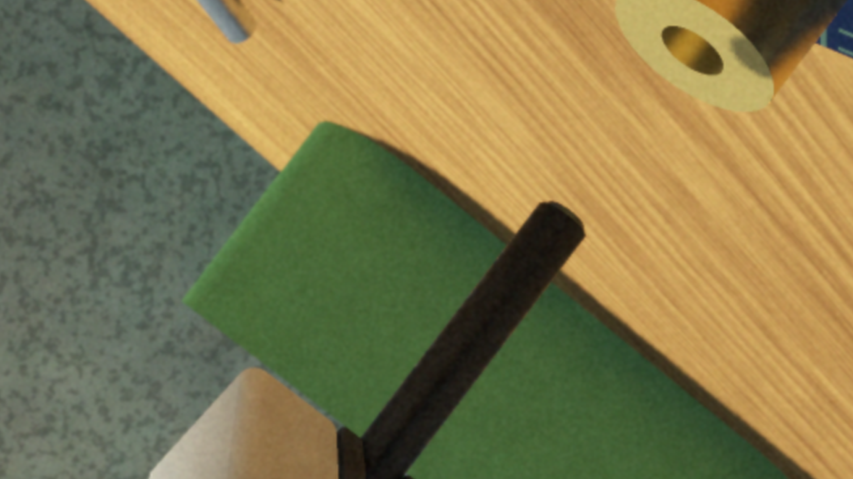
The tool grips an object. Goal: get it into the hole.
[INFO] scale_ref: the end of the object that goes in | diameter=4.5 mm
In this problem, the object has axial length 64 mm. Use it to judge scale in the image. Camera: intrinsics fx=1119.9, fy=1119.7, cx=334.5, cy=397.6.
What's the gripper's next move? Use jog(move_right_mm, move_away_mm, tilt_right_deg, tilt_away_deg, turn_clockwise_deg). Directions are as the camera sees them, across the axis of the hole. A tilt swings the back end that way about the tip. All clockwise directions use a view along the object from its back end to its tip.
jog(0.1, -0.2, 0, 0, 0)
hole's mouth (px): [692, 50]
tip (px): [566, 214]
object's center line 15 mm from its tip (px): [451, 366]
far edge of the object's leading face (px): [563, 218]
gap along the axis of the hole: 16 mm
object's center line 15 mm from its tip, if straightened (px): [450, 365]
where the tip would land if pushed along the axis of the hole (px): [690, 51]
